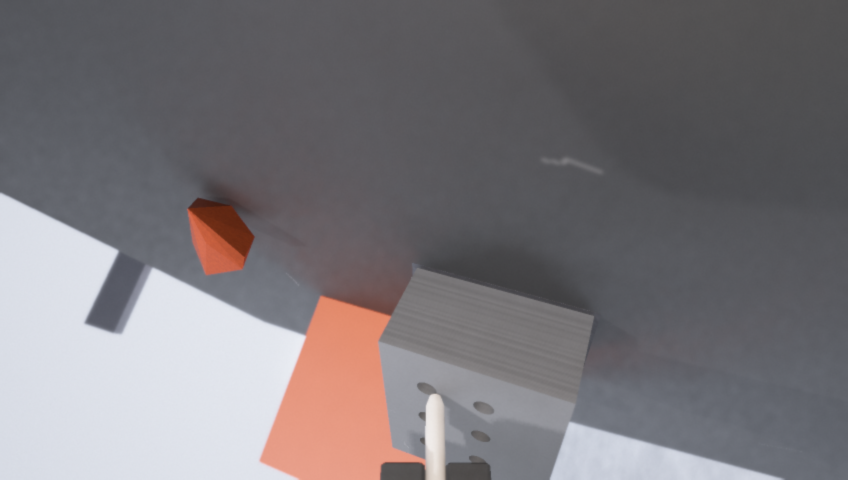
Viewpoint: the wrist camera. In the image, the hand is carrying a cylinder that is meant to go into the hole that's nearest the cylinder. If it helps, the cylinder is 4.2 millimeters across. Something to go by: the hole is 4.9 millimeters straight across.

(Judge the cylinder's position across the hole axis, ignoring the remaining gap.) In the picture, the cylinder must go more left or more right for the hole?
More left
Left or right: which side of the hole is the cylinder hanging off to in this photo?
right
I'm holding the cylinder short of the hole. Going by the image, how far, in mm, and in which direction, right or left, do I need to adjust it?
2.5 mm, left
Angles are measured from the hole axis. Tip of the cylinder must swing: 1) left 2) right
2
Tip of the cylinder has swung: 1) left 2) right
1
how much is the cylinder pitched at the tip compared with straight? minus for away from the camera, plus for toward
-7°
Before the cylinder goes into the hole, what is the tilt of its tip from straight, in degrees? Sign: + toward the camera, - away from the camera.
-7°
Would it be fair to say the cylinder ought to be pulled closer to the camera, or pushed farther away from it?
pulled
